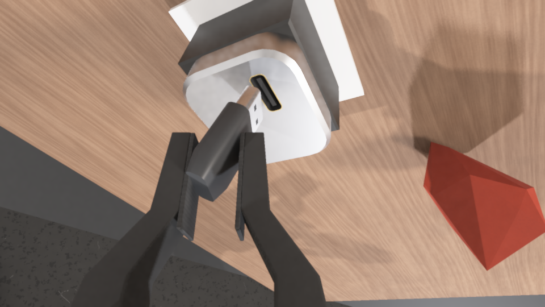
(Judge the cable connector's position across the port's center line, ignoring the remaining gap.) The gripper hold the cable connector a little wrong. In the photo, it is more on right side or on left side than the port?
Left side
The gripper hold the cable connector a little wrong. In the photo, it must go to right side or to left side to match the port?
Right side
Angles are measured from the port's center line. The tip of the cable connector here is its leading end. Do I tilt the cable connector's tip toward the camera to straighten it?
No.
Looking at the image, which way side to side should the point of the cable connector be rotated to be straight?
Left
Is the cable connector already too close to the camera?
No
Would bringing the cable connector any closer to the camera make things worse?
No
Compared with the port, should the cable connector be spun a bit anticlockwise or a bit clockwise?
anticlockwise
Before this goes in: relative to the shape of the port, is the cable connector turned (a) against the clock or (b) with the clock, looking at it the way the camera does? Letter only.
b
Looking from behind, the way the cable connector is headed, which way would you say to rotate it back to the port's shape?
Counterclockwise.
